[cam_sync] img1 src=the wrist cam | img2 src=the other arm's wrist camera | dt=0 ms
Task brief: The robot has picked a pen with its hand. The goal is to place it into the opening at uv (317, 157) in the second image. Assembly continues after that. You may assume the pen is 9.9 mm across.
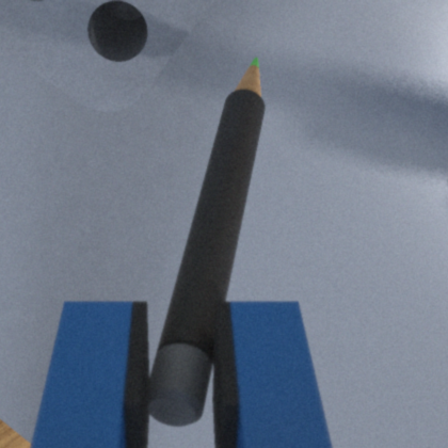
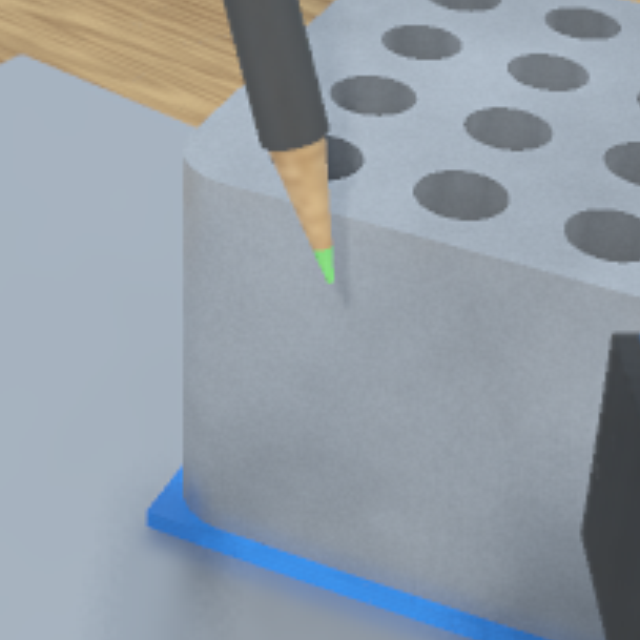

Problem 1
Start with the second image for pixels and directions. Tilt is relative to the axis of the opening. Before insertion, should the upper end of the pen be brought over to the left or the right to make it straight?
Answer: right

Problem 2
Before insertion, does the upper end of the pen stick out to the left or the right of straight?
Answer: left

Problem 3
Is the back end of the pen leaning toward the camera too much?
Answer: No

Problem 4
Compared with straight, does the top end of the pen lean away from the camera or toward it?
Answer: away

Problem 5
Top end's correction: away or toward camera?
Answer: toward

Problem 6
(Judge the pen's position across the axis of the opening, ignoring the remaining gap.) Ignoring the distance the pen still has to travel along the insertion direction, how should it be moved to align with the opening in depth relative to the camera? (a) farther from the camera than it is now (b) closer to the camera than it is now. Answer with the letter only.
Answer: a

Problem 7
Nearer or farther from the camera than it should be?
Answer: nearer

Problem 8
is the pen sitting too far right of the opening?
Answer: yes
